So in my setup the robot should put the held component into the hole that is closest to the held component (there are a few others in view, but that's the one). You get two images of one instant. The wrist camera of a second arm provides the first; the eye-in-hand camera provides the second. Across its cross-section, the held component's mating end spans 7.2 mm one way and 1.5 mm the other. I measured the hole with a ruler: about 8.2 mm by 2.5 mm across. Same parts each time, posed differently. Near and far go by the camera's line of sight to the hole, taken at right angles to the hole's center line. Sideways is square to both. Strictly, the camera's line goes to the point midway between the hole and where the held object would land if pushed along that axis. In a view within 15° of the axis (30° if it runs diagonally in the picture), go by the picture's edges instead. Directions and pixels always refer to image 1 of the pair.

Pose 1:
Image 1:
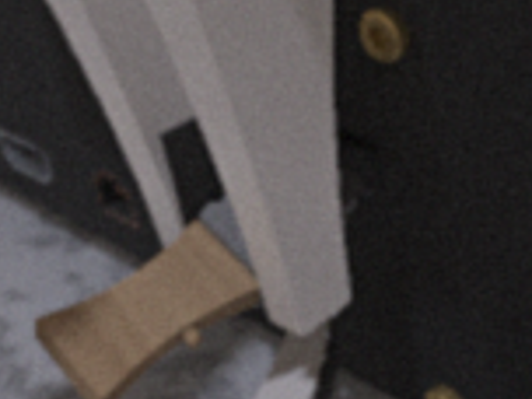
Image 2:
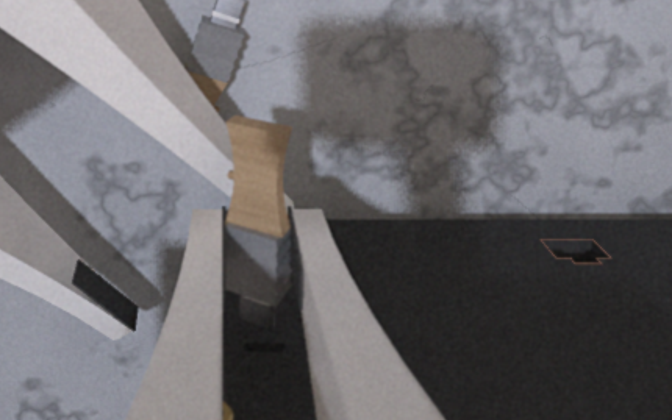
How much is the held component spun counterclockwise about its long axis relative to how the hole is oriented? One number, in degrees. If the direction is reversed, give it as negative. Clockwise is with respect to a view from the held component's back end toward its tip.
-28
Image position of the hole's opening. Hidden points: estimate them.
(357, 142)
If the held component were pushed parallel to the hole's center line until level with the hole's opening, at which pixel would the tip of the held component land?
(368, 166)

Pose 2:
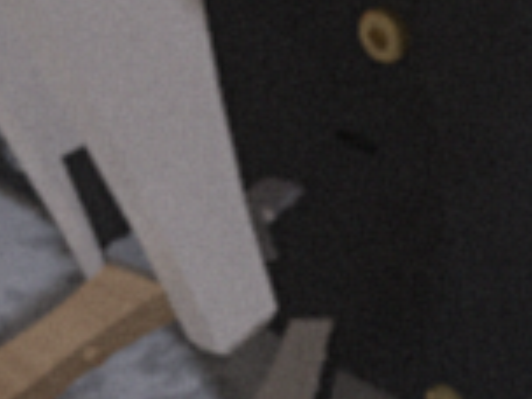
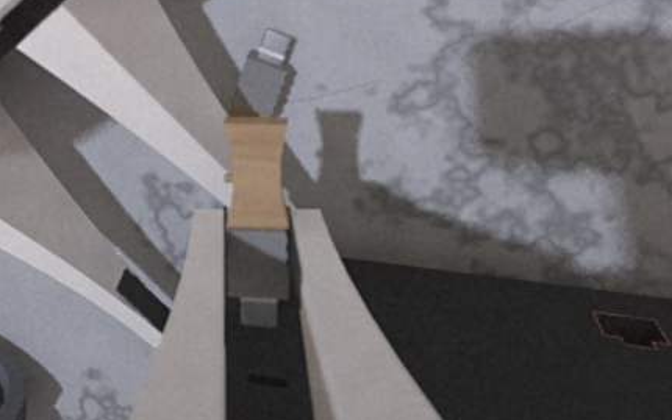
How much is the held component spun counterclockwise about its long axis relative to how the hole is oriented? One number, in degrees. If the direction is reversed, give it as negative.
5
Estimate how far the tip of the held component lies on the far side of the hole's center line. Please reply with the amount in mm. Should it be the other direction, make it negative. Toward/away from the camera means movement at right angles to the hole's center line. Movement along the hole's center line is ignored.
-1.8
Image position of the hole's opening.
(357, 142)
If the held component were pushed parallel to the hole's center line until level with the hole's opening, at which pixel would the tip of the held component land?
(363, 136)

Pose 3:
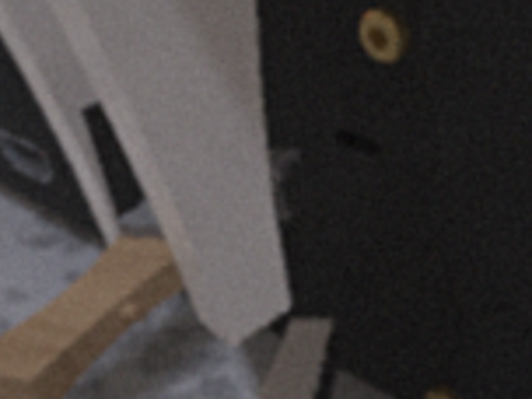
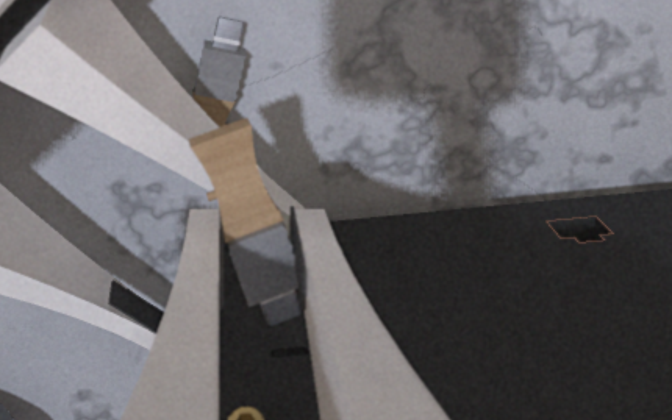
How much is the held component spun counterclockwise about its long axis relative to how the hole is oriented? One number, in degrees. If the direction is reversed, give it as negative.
8
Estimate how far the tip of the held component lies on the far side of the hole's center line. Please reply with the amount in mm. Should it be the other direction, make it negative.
-2.8
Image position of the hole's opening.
(357, 142)
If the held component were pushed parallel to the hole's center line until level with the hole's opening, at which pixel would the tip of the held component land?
(353, 112)

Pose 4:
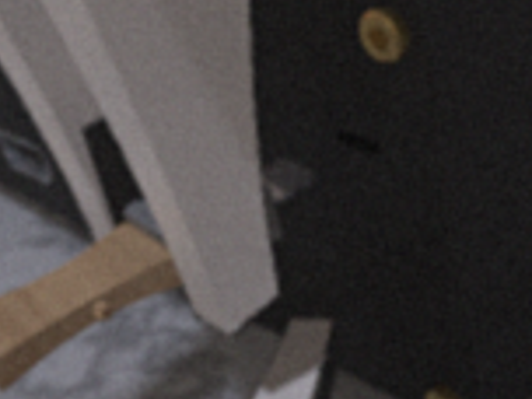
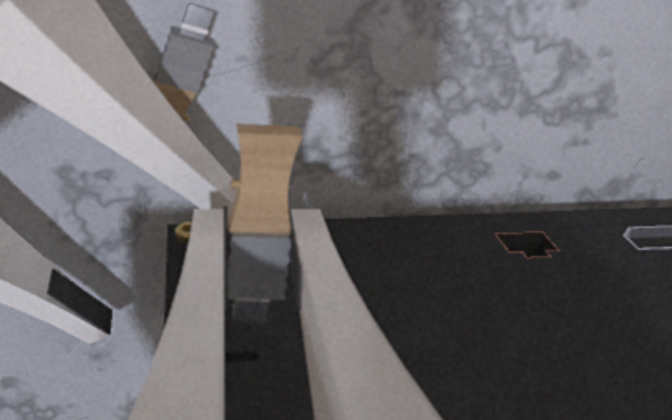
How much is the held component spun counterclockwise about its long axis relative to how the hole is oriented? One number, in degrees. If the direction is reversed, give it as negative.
-1
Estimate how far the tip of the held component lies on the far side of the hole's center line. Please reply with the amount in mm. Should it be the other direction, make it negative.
1.9
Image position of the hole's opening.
(357, 142)
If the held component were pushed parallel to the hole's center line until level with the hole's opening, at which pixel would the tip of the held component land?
(345, 139)

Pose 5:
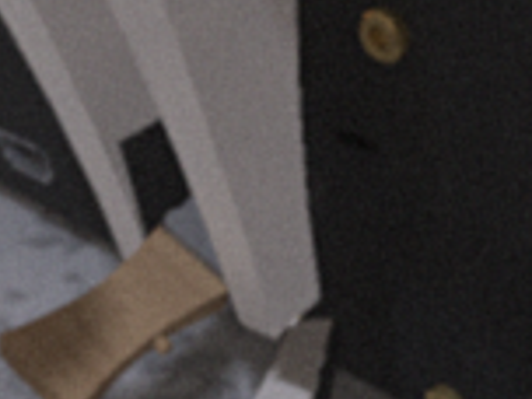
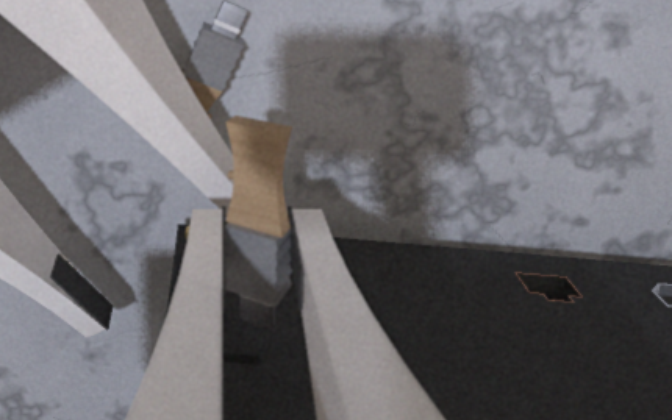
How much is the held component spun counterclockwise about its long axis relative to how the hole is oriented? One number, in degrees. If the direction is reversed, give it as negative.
-29
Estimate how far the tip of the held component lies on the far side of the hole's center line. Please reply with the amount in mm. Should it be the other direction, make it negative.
3.8
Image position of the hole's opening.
(357, 142)
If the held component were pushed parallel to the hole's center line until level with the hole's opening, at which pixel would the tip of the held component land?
(346, 155)
